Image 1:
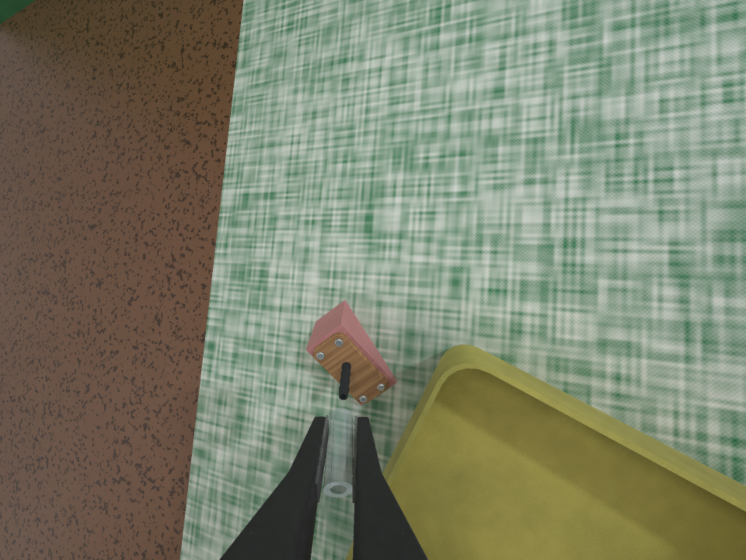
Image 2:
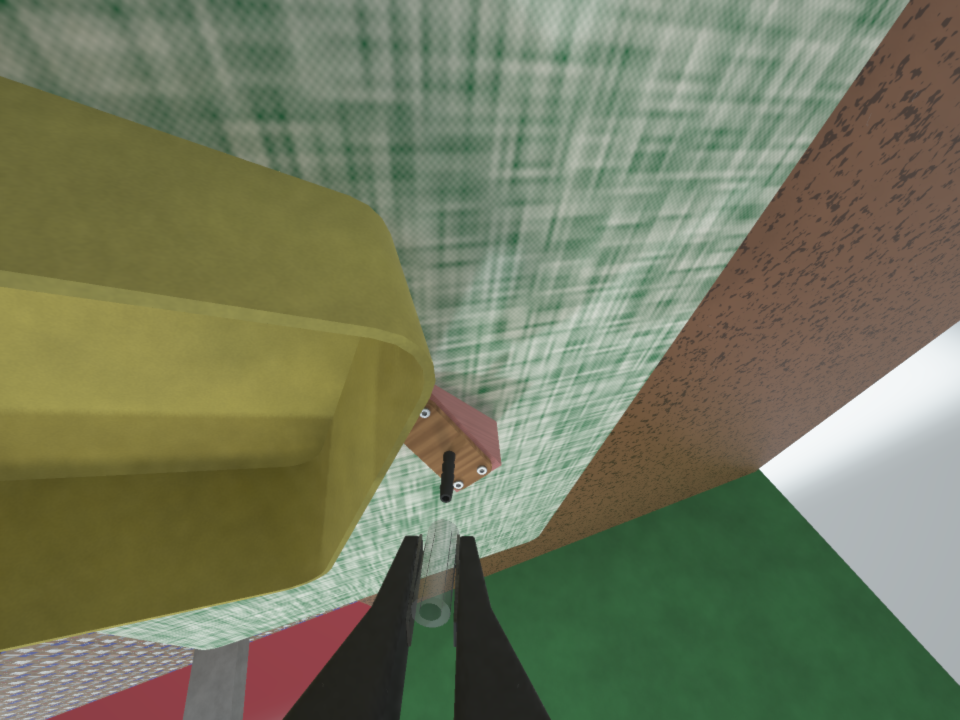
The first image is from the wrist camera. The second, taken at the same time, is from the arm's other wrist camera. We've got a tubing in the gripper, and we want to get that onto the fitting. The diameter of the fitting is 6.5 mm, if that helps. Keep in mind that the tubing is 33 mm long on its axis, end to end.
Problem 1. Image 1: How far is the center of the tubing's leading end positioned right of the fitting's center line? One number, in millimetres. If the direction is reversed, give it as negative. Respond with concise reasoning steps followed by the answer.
Leading end at (340, 415), fitting at (343, 396)
Gap along the axis ≈ 15.5 mm
Pushed straight on, it lands at (343, 394)
Its miss has a component of 0.4 px left
Scale that way ≈ 1.74 px/mm
Offset = 0.4 / 1.74 = 0.2 mm
Final answer: -0.2
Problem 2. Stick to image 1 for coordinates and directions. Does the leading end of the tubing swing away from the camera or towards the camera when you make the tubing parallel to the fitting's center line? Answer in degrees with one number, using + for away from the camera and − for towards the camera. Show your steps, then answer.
If it were straight, the tubing would be seen about 46° from end-on
It's seen about 54° from end-on
Its tail end leans 54 - 46 = 8° away from the camera, so its leading end points towards the camera
Final answer: 8
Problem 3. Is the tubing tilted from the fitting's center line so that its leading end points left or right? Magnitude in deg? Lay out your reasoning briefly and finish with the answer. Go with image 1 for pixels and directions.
Leading end at (340, 415)
30 mm back along its center line: (338, 480)
If it were straight, that would be at (334, 473)
The difference has a component of 4.7 px right
At about 2.4 px/mm, that's 4.7 / 2.4 = 2.0 mm
Its tail end leans asin(2.0 / 30) = 4° that way, so its leading end points left
Final answer: 4° left
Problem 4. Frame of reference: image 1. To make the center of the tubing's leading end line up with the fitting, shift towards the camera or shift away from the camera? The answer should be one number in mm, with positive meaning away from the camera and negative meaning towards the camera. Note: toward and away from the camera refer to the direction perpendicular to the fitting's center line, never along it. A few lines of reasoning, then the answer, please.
Image 1: leading end at (340, 415), fitting at (343, 396)
Image 2: leading end at (443, 532), fitting at (445, 498)
Let g be the gap along the axis, d the offset away from image 1's camera, and s the offset to the right in image 1
s ≈ -0.2 mm
In image 1 it looks 9.0 mm out along the axis: 0.67 g + 0.74 d = 9.0
In image 2 it looks 12.5 mm out along the axis: 0.72 g - 0.69 d - 0.01 s = 12.5
Solving: g = 15.5 mm, d = -1.9 mm
Final answer: 1.9
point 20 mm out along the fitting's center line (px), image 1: (340, 425)
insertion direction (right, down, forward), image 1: [0.00, -0.32, 0.95]
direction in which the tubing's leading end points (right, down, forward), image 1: [-0.05, -0.46, 0.89]
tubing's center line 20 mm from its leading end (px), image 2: (436, 575)
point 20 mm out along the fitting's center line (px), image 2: (442, 538)
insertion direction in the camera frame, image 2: [0.00, -0.41, 0.91]
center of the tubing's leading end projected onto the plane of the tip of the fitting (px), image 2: (446, 501)
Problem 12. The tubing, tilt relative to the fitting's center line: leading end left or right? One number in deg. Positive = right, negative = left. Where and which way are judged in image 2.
4
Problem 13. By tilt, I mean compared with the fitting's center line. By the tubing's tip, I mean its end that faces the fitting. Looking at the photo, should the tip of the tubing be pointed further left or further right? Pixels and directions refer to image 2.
It should be pointed further left.
